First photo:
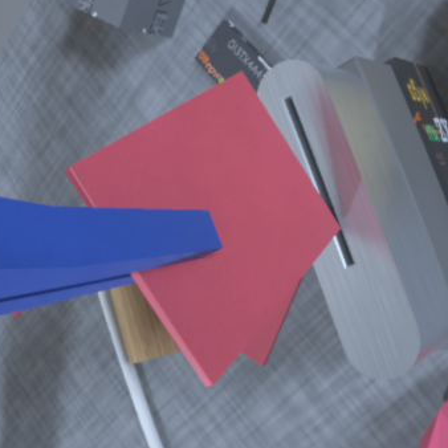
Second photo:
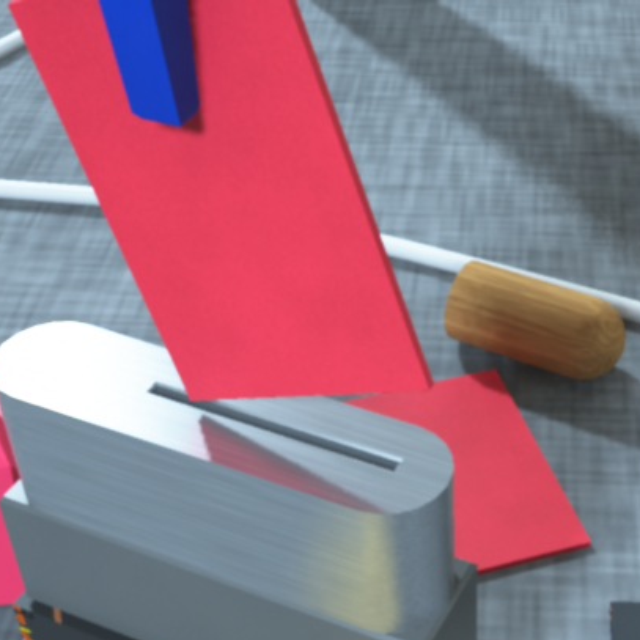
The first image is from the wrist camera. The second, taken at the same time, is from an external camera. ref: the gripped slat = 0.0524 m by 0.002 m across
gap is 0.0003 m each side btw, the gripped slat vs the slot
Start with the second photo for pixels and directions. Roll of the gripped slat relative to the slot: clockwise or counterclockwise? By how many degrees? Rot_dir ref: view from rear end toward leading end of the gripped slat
2 deg counterclockwise
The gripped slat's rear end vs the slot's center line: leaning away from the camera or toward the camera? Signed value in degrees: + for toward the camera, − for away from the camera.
-14
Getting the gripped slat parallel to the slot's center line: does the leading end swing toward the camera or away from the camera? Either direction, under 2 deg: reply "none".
away
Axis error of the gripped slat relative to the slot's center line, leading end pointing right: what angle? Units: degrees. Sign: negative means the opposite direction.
15
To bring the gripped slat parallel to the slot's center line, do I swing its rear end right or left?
right
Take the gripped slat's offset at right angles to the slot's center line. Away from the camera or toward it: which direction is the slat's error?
Toward the camera.
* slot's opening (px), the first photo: (317, 179)
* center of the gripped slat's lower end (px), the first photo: (289, 151)
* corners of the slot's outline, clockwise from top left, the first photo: (282, 99), (289, 95), (353, 263), (345, 266)
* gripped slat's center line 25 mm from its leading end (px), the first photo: (252, 184)
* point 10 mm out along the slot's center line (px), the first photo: (301, 180)
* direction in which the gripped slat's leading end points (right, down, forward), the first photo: [0.46, -0.32, 0.83]
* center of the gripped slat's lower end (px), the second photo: (306, 393)
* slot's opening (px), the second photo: (270, 424)
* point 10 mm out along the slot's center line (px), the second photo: (265, 384)
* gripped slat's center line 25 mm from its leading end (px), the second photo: (256, 273)
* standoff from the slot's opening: 10.9 mm
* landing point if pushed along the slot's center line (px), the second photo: (311, 438)
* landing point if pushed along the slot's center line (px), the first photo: (307, 151)
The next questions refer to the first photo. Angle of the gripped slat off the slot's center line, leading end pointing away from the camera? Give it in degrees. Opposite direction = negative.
5
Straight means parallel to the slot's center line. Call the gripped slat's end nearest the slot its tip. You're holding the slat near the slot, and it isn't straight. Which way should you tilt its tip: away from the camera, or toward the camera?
toward
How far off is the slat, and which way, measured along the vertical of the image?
8.2 mm toward the top
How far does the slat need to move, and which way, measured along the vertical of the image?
8.2 mm toward the bottom
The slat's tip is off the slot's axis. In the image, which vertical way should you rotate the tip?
Down
